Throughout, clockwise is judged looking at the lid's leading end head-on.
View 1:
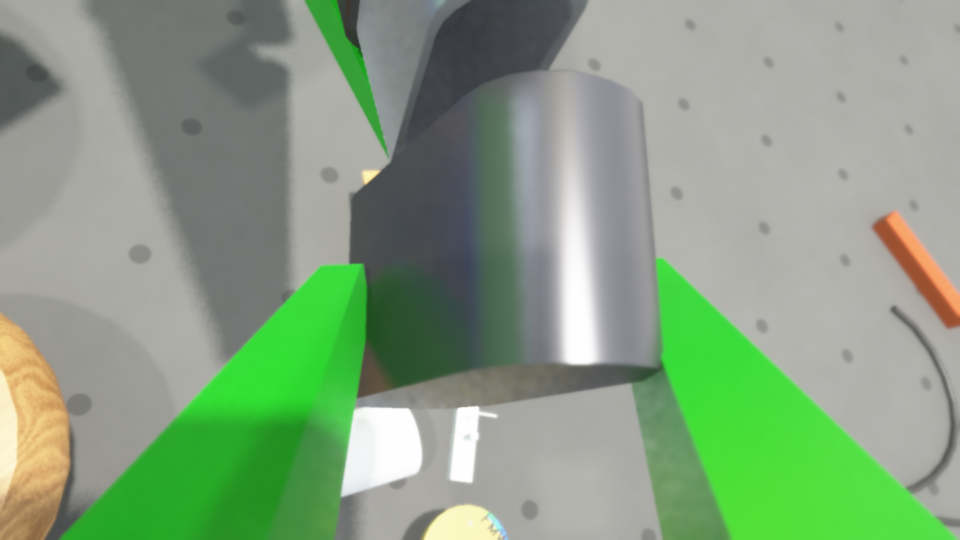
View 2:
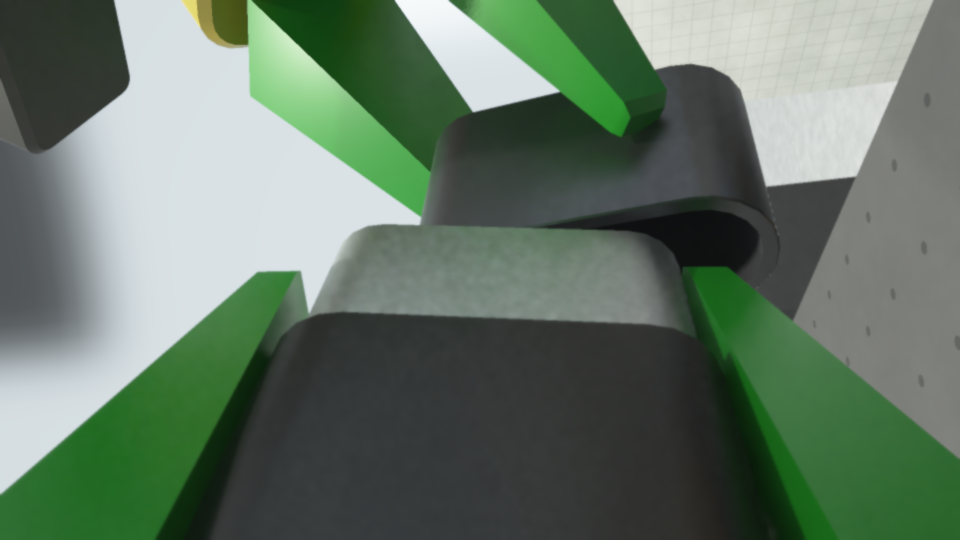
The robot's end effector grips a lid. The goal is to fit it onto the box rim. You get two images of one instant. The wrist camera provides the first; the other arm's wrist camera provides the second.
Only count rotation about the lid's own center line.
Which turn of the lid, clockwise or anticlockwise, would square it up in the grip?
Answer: clockwise
